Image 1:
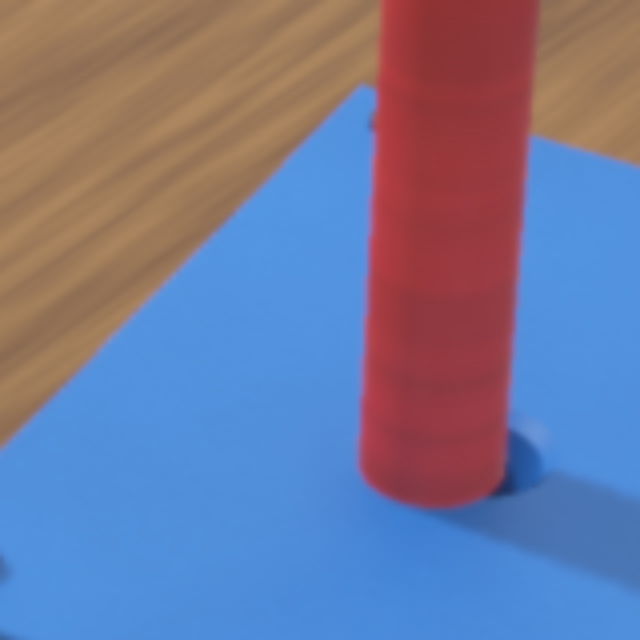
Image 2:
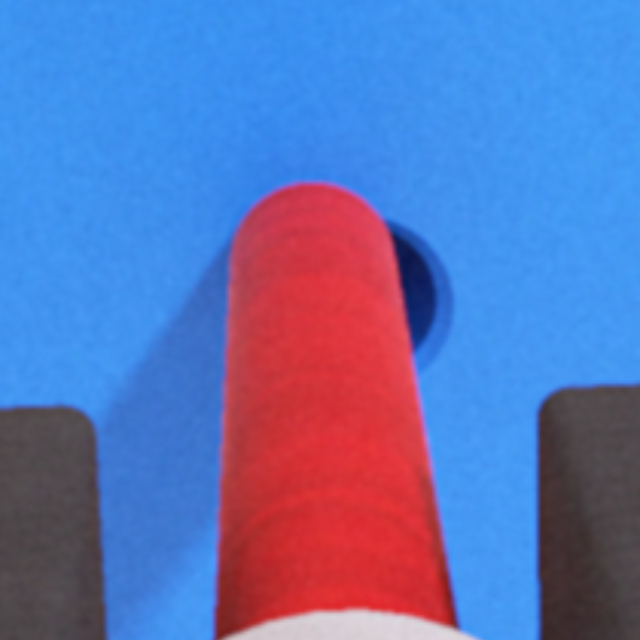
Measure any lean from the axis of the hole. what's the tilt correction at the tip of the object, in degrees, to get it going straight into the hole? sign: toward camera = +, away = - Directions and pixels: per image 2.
+4°

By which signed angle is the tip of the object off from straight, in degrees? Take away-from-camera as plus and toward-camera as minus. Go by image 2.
+4°

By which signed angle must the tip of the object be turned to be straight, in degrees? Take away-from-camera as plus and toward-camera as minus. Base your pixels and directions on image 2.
-4°

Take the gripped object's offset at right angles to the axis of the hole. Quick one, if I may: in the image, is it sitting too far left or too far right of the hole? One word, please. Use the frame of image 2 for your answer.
left

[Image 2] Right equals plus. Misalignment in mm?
-2.5 mm

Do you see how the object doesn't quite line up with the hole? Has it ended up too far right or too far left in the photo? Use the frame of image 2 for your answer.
It's ended up too far left.

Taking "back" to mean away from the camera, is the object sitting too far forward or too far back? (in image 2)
too far forward
